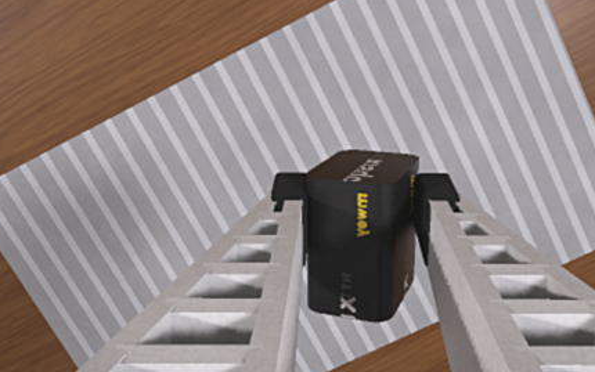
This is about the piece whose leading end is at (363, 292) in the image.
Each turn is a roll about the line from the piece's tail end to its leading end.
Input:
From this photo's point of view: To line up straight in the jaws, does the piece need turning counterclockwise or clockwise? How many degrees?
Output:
19° counterclockwise
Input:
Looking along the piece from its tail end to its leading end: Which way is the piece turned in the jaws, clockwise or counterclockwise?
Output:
Clockwise
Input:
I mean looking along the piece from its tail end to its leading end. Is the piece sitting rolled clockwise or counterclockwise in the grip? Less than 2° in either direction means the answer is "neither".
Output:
Clockwise
